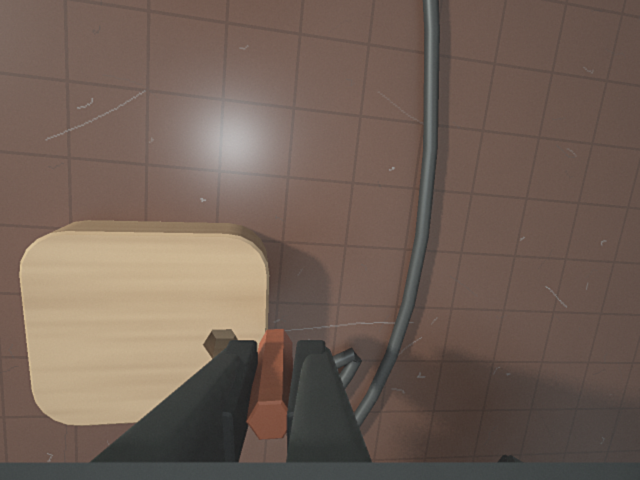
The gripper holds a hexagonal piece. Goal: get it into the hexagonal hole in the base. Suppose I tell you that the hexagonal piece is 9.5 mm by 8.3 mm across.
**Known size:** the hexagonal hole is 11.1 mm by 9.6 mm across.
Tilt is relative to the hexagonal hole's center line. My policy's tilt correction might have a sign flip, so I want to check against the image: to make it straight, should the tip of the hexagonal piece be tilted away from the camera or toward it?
The tip should be tilted toward the camera.
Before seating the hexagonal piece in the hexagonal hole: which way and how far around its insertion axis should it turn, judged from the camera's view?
clockwise 3°
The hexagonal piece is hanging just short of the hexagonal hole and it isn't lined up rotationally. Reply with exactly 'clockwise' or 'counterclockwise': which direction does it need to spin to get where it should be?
clockwise
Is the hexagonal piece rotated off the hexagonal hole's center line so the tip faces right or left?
right
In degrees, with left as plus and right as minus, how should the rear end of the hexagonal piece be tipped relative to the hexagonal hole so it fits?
-5°
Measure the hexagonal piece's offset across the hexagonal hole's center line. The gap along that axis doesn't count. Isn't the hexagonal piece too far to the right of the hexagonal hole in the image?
Yes
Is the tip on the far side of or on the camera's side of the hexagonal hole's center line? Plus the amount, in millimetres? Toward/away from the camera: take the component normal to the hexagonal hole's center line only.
3.3 mm to the camera's side
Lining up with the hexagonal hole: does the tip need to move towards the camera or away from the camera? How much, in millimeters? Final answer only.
3.3 mm away
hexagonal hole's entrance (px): (221, 344)
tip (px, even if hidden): (275, 342)
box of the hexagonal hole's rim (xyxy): [203, 329, 239, 359]
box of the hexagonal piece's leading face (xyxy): [261, 329, 289, 354]
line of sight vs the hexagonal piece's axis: 23 degrees
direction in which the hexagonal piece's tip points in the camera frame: [-0.09, -0.15, 0.98]
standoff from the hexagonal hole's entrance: 5.9 mm
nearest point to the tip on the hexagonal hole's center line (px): (220, 354)
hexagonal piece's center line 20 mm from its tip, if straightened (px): (279, 380)
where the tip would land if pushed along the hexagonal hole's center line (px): (274, 333)
